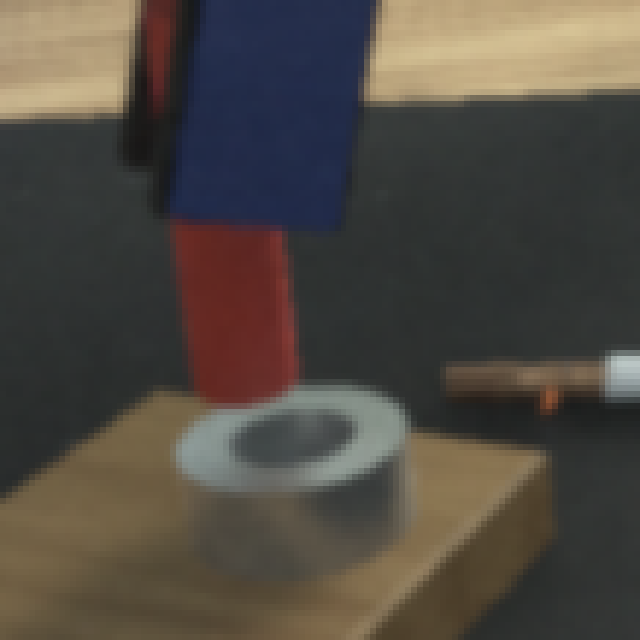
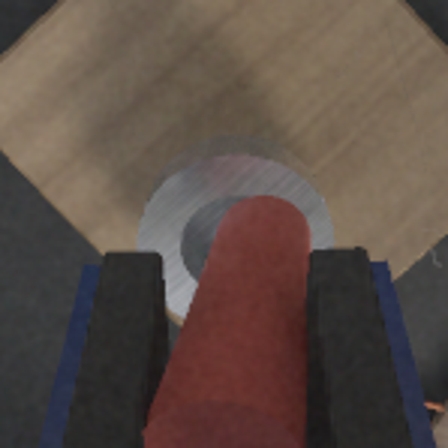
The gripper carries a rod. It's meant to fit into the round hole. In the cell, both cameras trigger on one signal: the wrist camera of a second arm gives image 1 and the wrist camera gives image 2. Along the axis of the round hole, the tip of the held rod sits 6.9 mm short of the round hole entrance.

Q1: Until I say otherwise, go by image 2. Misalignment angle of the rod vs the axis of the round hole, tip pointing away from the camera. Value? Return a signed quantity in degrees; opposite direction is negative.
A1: 1
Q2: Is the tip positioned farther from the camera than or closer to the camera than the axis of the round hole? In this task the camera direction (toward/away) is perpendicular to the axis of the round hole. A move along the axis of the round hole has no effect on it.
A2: closer
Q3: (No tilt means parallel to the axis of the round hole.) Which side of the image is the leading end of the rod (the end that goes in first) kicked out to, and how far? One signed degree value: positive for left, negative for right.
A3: -6°
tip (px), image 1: (246, 381)
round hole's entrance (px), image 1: (292, 437)
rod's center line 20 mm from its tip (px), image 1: (227, 235)
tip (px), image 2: (264, 238)
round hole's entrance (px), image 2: (235, 247)
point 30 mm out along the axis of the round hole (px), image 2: (236, 350)
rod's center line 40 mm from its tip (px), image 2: (233, 397)
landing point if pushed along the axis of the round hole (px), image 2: (262, 221)
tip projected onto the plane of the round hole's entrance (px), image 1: (253, 432)
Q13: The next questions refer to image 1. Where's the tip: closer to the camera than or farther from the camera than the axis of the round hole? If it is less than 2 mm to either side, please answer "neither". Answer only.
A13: farther
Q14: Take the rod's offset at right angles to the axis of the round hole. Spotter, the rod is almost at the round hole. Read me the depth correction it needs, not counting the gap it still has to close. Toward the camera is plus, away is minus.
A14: +3.0 mm
